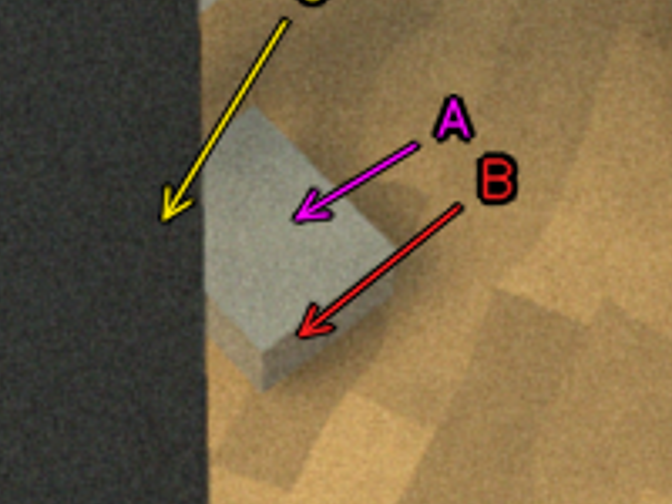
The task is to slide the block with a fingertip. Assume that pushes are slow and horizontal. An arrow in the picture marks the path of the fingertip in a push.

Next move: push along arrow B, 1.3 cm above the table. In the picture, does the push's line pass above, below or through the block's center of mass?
Below it

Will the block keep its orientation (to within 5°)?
No.
